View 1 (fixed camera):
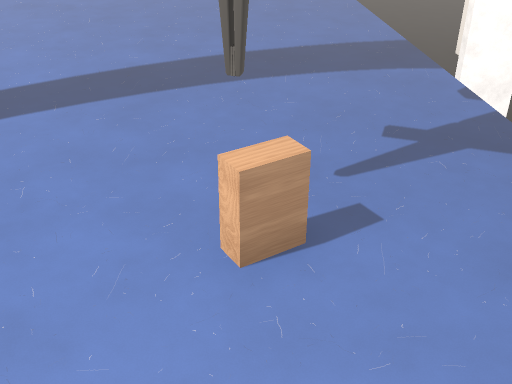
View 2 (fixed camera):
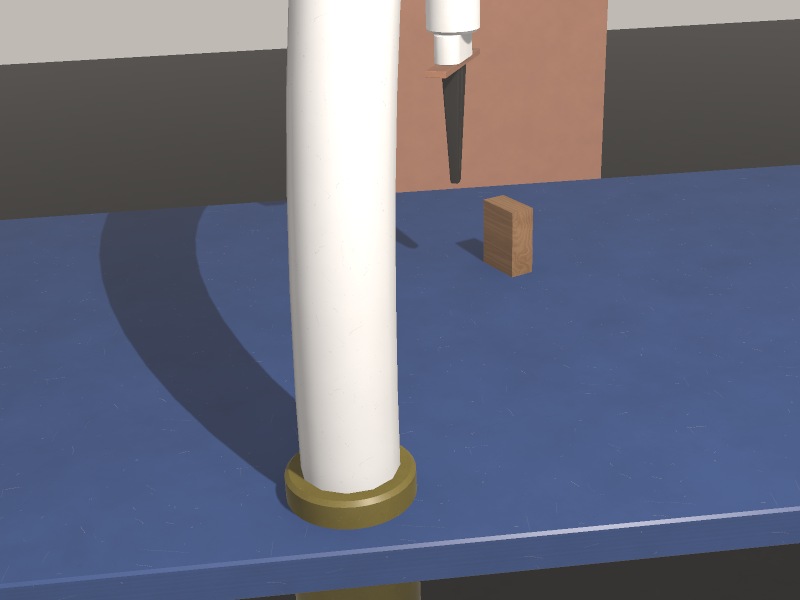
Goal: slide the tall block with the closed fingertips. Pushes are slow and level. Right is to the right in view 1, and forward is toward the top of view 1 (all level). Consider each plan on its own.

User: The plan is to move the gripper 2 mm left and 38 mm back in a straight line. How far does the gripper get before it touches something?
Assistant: All the way

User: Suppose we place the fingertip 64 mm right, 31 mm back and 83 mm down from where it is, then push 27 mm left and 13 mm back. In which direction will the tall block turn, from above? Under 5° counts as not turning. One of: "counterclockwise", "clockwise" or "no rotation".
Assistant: no rotation
